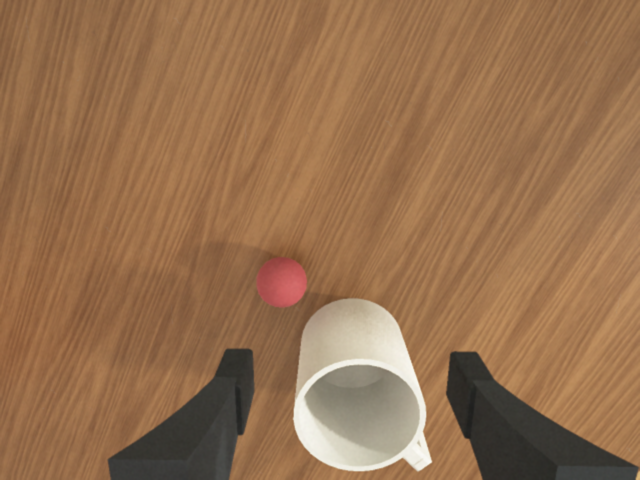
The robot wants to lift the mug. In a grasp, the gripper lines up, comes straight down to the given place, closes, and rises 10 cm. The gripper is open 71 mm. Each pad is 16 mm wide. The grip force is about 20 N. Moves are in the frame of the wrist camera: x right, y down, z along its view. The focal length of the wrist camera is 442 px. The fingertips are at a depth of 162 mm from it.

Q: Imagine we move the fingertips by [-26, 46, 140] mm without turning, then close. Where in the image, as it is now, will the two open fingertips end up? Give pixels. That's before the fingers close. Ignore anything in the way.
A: [245, 377] and [349, 378]

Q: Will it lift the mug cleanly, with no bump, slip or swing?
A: Yes.

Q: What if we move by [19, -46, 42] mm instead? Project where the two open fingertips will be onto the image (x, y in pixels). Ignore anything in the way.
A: [308, 244] and [461, 245]

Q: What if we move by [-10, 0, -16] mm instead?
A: [216, 385] and [431, 388]

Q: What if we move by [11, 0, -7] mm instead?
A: [281, 377] and [484, 380]

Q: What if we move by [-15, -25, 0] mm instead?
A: [213, 303] and [406, 305]
